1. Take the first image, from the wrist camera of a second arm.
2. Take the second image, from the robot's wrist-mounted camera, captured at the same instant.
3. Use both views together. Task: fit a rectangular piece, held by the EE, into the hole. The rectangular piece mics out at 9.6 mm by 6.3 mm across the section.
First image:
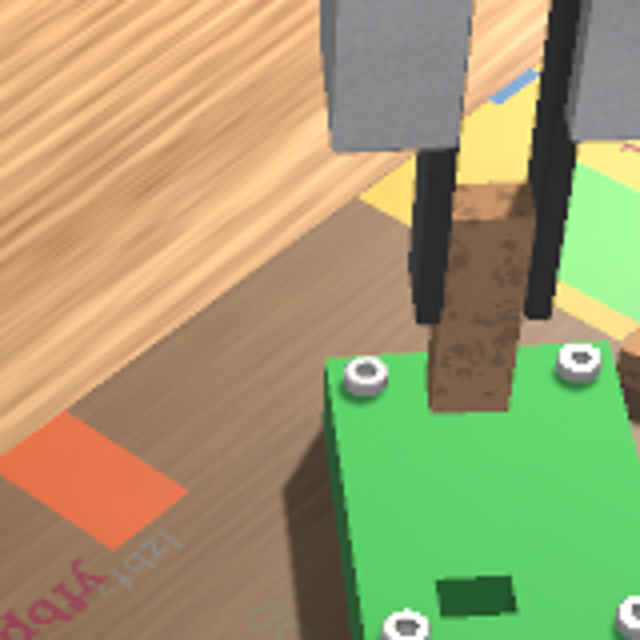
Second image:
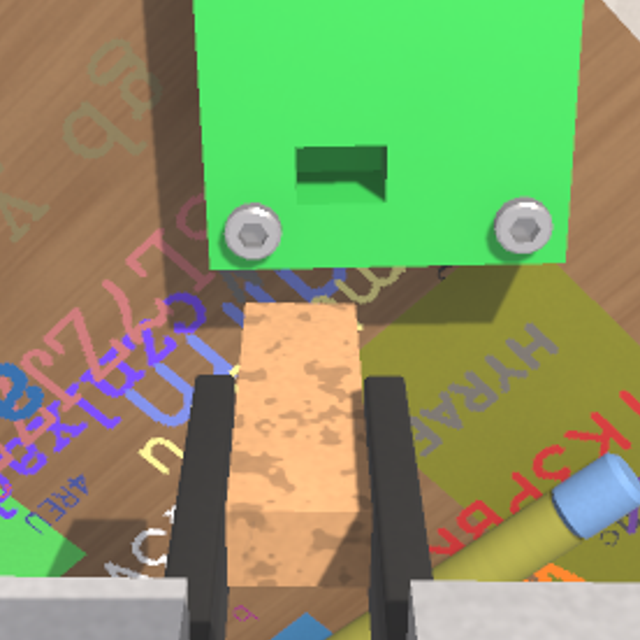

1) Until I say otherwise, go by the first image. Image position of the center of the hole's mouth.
[476, 596]
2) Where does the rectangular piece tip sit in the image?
[466, 395]
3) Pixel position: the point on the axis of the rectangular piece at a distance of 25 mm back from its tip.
[487, 220]
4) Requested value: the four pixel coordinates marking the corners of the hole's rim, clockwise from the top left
[434, 579], [510, 574], [518, 613], [441, 618]
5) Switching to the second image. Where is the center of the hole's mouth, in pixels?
[341, 175]
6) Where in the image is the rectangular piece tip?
[300, 334]
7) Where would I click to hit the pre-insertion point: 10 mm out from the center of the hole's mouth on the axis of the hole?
[343, 211]
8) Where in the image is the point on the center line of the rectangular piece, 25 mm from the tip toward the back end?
[298, 523]
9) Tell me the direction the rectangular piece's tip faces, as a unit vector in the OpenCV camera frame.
[0.01, -0.39, 0.92]
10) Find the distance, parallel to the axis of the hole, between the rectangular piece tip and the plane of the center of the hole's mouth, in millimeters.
36 mm
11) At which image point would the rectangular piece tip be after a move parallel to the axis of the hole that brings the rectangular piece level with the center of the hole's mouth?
[301, 175]
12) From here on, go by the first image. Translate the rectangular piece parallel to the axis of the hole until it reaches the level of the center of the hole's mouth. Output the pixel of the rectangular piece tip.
[442, 598]
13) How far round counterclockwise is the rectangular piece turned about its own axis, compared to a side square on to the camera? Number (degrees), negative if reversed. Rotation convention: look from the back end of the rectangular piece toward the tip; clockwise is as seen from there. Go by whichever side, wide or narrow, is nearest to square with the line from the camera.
10.5
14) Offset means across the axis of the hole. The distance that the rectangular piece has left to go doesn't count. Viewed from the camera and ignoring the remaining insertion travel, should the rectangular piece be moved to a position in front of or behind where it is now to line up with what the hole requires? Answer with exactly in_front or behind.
behind
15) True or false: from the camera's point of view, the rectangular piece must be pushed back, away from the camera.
True
